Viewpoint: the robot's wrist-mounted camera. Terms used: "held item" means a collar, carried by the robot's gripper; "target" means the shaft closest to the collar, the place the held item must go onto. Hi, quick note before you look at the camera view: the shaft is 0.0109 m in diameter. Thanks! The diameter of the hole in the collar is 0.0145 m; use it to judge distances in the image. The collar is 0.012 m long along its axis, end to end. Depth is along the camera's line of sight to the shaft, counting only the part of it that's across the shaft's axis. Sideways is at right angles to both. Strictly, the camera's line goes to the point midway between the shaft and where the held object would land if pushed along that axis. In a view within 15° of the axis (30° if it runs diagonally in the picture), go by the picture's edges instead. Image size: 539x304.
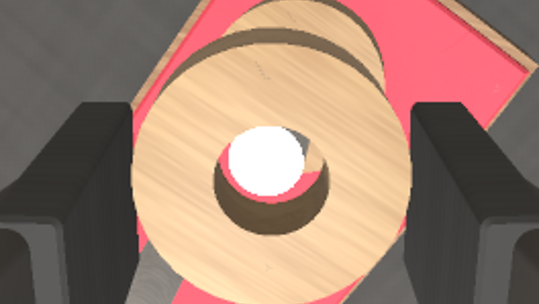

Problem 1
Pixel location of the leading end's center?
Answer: (271, 153)
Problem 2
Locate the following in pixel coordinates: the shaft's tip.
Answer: (265, 160)
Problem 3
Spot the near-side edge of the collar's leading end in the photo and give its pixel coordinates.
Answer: (318, 35)
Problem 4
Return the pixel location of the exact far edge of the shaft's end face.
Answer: (252, 192)
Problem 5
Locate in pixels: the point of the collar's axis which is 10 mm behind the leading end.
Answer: (271, 177)
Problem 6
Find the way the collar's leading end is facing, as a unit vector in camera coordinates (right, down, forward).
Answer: [0.00, -0.24, 0.97]
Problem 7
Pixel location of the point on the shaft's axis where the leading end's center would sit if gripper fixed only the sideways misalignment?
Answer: (260, 174)
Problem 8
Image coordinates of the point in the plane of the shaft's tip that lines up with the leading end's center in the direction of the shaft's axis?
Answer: (276, 140)
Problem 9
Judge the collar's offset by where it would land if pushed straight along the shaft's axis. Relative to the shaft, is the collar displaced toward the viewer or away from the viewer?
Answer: Toward the viewer
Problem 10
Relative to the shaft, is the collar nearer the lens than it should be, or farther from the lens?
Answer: Nearer
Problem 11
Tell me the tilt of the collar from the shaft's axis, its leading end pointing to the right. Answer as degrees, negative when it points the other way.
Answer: -6
